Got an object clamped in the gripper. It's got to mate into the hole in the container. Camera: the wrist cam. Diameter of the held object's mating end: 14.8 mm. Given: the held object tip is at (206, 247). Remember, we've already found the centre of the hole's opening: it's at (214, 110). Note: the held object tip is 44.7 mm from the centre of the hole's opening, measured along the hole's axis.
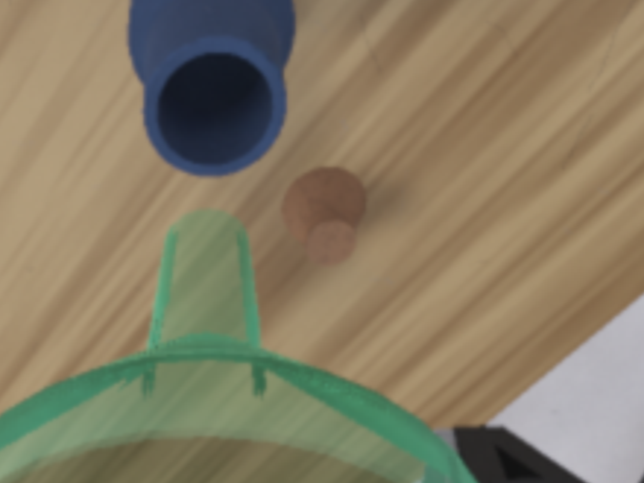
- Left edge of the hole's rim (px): (156, 116)
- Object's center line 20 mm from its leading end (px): (204, 328)
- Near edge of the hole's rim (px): (212, 52)
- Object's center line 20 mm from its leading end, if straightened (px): (208, 327)
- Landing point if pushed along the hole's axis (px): (202, 110)

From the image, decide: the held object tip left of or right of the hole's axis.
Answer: Left

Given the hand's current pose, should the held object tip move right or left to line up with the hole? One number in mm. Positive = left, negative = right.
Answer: -2.0

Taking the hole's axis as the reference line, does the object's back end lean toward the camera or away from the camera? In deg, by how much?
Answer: 0.0 degrees
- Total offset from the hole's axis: 2.0 mm
